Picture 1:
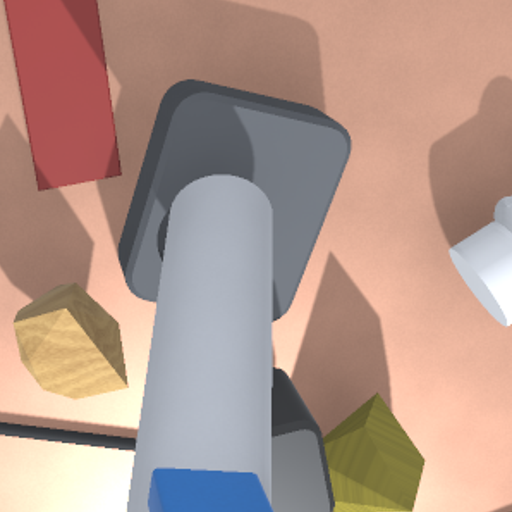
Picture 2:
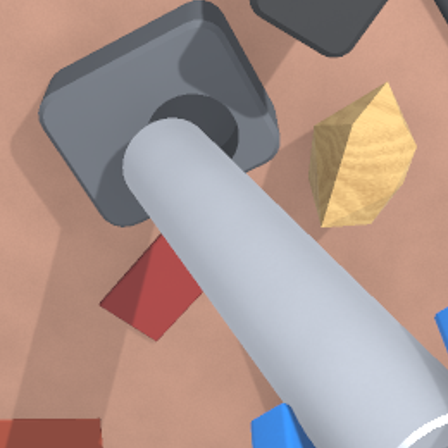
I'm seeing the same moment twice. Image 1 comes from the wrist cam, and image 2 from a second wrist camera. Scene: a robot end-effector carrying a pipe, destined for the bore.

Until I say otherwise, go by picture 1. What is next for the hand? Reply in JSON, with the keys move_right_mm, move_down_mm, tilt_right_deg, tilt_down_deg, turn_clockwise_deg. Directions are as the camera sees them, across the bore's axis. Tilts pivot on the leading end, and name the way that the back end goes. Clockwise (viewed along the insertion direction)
{"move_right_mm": -1.5, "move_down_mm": 8.6, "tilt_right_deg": 12, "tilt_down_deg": -17, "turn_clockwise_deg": 0}
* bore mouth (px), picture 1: (205, 237)
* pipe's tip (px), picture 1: (220, 217)
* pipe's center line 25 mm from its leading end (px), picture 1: (216, 273)
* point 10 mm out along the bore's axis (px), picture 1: (213, 249)
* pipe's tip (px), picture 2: (167, 161)
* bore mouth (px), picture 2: (192, 136)
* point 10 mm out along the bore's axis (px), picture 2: (192, 151)
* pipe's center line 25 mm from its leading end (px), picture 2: (197, 196)
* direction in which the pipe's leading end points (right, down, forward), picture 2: [-0.34, -0.36, 0.87]
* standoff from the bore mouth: 8 mm
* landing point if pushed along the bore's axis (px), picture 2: (168, 150)
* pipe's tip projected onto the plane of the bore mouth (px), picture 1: (214, 208)
